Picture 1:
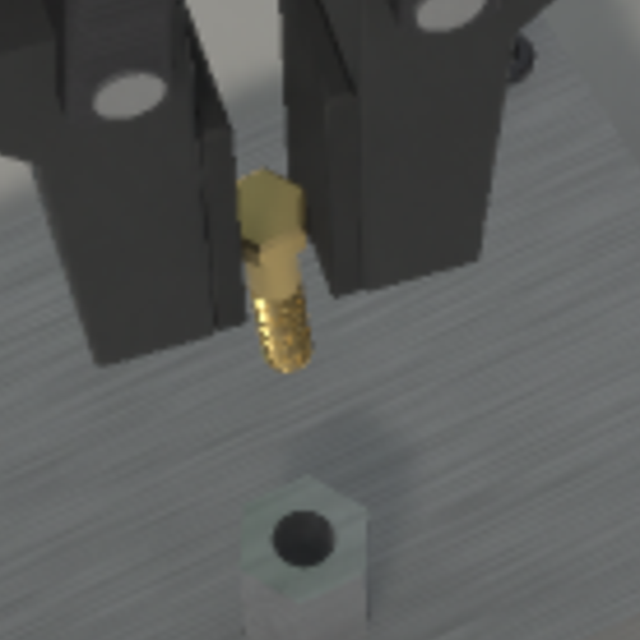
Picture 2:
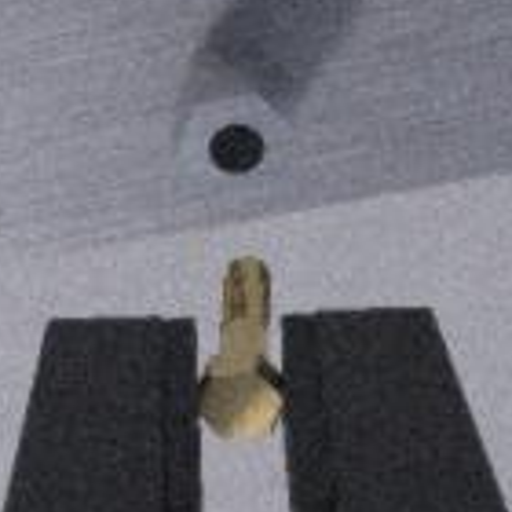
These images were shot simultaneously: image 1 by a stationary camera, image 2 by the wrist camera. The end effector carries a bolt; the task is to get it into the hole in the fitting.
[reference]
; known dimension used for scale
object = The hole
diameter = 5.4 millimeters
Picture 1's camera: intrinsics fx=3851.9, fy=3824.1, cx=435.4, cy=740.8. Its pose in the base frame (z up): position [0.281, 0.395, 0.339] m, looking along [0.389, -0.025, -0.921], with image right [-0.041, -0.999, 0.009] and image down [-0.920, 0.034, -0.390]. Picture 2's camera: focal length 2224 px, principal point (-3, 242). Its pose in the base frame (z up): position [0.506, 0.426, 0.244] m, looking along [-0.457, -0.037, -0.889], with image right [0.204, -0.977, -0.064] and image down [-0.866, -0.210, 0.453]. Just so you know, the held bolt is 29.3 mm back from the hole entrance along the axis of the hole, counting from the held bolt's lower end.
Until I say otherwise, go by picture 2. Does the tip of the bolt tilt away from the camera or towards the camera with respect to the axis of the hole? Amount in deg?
away, 1°
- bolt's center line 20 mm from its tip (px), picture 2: (240, 396)
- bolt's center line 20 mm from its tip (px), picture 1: (263, 217)
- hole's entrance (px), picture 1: (303, 538)
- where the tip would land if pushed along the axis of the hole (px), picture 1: (297, 520)
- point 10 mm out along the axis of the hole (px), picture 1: (301, 485)

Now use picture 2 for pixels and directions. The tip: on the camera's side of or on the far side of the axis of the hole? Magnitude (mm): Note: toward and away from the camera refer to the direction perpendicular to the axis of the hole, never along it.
camera's side, 1.8 mm

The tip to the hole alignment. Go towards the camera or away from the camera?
away
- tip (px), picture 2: (247, 276)
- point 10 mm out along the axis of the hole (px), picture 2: (240, 194)
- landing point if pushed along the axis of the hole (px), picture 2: (236, 131)
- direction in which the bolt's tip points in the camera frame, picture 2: [0.12, -0.44, 0.89]
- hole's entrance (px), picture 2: (236, 149)
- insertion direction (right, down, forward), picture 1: [-0.01, 0.39, 0.92]
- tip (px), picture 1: (287, 351)

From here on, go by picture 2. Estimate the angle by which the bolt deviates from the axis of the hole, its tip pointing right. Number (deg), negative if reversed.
3

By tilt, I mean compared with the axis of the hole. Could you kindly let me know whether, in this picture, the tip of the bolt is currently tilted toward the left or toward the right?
The tip is tilted toward the right.

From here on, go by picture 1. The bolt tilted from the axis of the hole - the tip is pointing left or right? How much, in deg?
right, 4°
